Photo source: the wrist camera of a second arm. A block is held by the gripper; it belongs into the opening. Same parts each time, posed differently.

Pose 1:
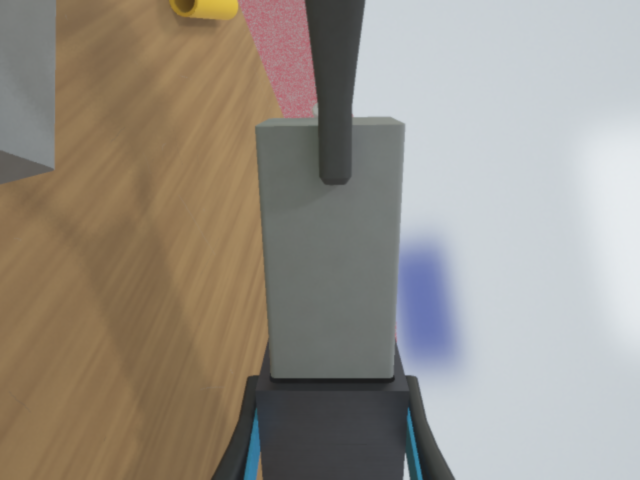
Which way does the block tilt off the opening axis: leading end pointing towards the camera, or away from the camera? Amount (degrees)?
0.0°
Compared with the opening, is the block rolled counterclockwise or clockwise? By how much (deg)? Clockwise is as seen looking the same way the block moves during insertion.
0.0°
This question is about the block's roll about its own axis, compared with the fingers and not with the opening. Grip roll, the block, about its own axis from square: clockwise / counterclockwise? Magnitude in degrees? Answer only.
0.0°
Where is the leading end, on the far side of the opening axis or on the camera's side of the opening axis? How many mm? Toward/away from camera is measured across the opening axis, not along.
0 mm
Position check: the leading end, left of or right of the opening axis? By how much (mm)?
0 mm
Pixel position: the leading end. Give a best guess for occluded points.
[331, 349]
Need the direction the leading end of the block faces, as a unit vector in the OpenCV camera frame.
[0.02, 0.94, 0.34]

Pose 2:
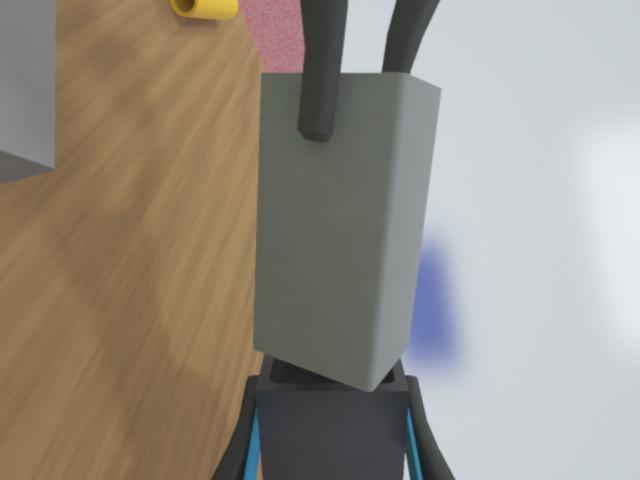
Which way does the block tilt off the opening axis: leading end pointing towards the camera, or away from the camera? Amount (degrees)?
5.1° towards
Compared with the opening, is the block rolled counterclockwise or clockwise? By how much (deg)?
28.6° clockwise
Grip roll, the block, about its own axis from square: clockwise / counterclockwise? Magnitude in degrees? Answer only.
4.2° counterclockwise
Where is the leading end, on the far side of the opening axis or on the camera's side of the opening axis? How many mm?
14 mm to the camera's side
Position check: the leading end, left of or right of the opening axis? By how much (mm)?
0 mm
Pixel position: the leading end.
[332, 346]
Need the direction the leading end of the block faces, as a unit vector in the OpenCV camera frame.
[-0.07, 0.97, 0.25]

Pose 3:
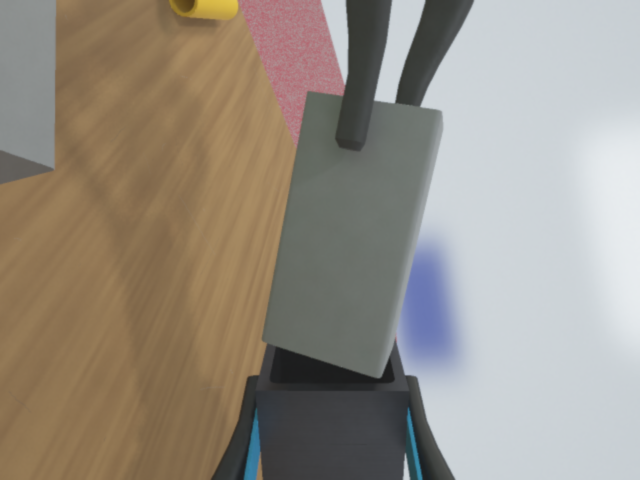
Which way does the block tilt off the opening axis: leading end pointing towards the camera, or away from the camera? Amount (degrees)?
11.5° towards
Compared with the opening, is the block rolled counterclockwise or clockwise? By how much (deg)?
16.8° clockwise
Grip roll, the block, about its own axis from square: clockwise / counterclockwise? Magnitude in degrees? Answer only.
11.5° counterclockwise
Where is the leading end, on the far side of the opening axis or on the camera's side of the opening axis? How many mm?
3 mm to the camera's side
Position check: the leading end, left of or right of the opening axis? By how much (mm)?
0 mm
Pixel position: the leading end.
[330, 343]
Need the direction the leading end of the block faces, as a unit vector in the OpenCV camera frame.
[-0.19, 0.97, 0.14]

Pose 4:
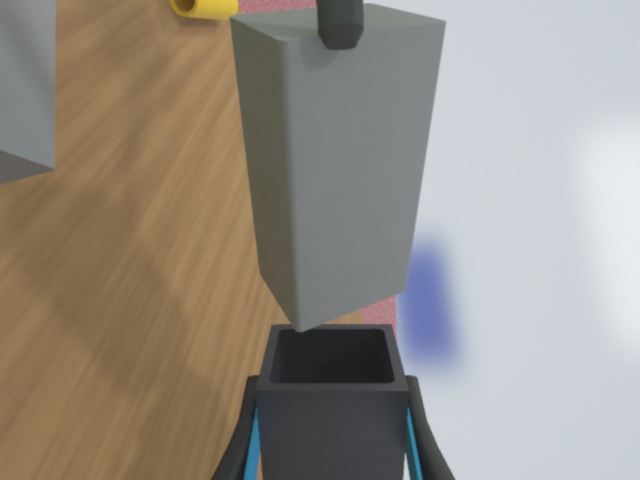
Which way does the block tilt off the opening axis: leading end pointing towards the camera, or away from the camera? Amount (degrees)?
16.8° away
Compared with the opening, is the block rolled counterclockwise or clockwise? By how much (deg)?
28.5° counterclockwise
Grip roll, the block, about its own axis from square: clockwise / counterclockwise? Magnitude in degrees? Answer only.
29.1° counterclockwise
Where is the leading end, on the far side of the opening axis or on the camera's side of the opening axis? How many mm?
0 mm
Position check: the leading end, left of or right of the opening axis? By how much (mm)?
0 mm
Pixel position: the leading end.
[330, 280]
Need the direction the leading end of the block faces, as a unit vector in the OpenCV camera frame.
[0.01, 0.81, 0.59]

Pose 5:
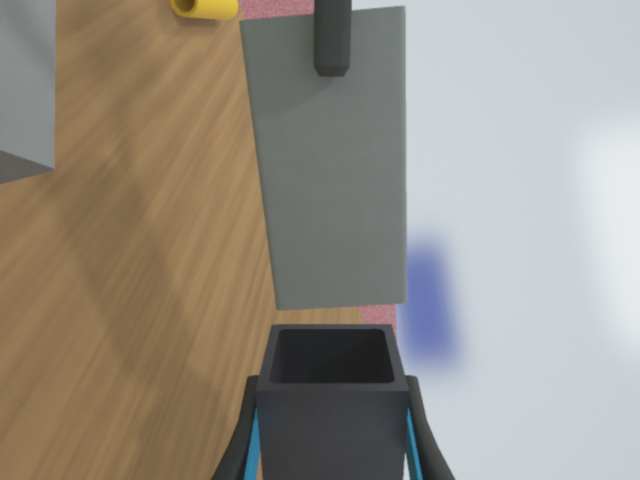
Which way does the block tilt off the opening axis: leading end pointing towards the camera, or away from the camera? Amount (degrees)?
1.5° away
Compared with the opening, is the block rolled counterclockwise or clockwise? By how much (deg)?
0.0°
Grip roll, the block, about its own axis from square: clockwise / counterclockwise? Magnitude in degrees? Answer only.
0.1° clockwise
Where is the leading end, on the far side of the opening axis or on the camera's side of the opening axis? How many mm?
1 mm to the camera's side
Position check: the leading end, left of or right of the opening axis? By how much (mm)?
3 mm right
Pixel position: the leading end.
[340, 283]
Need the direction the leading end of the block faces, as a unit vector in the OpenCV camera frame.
[0.08, 0.93, 0.36]
